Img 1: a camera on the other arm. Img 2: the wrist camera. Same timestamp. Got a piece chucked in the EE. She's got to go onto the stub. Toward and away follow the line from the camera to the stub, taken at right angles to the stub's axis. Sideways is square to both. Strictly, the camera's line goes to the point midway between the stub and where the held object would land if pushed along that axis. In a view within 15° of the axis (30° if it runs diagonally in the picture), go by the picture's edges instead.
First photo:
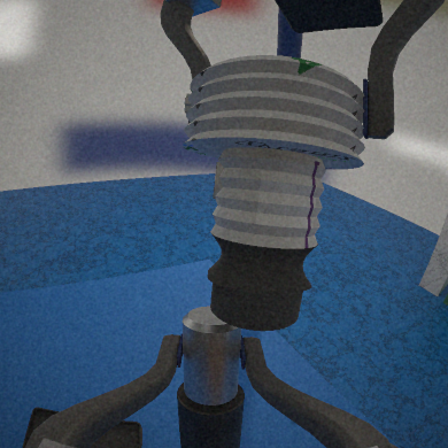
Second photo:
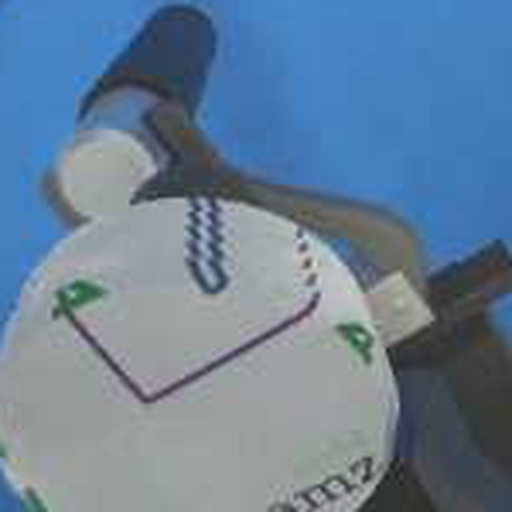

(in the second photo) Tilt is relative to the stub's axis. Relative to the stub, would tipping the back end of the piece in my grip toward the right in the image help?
No
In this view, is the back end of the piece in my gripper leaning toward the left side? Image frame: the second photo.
No
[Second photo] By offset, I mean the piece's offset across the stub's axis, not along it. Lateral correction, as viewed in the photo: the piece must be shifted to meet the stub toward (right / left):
Left
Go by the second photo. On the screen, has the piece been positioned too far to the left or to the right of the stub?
It has been positioned too far to the right.
